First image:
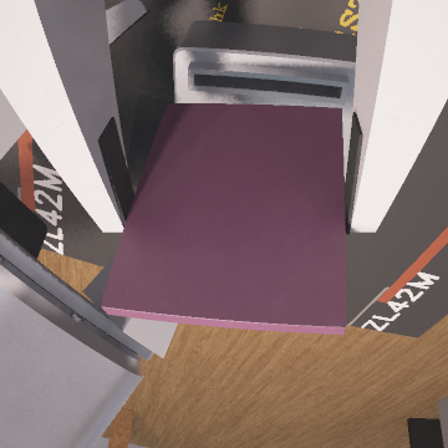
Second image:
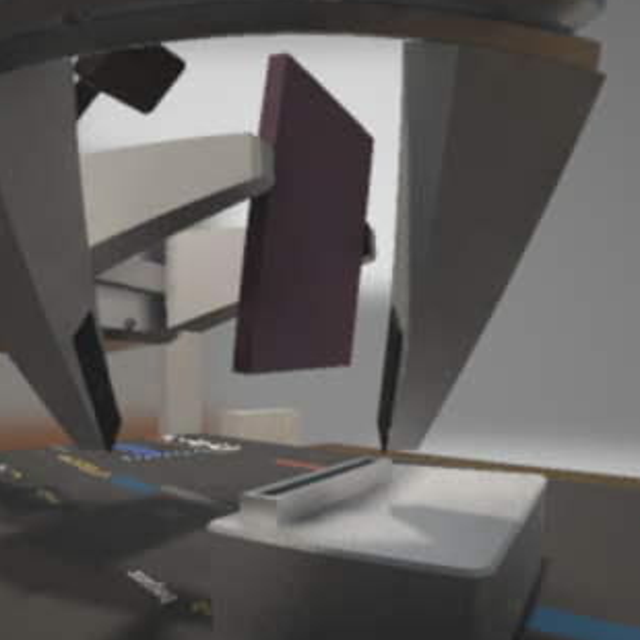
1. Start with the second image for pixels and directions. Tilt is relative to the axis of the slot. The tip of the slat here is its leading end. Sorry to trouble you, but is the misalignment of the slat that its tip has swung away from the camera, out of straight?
Yes
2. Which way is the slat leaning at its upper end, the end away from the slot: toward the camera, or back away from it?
Toward the camera
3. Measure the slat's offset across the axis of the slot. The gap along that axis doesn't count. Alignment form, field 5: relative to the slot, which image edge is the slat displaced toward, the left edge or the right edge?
Left edge
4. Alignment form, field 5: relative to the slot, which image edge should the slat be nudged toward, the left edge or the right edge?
Right edge
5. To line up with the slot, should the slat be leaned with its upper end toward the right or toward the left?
Its upper end should be leaned toward the left.
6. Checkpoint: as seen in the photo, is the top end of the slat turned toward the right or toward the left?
right
